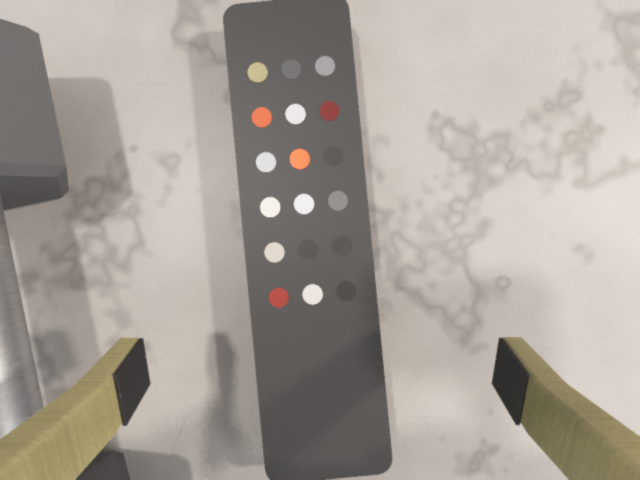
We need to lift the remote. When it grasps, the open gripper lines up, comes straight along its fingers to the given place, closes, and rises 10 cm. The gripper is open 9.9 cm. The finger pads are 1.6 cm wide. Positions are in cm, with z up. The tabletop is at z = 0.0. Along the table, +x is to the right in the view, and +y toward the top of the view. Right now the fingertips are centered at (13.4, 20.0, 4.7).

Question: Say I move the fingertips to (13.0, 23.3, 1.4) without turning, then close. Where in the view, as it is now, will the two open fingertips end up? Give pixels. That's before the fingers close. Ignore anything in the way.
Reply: (171, 245) and (444, 244)

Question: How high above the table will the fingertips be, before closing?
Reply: 1.4 cm

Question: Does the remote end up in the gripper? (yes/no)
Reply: yes

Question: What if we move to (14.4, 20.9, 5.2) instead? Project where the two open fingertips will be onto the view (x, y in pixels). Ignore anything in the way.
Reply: (175, 331) and (539, 331)

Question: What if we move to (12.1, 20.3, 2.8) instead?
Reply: (128, 334) and (429, 334)

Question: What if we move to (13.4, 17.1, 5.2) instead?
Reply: (138, 473) and (503, 472)

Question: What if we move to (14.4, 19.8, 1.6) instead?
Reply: (208, 342) and (485, 341)

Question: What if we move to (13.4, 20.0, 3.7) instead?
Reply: (160, 352) and (482, 352)

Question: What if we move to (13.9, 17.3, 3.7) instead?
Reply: (172, 441) and (496, 441)
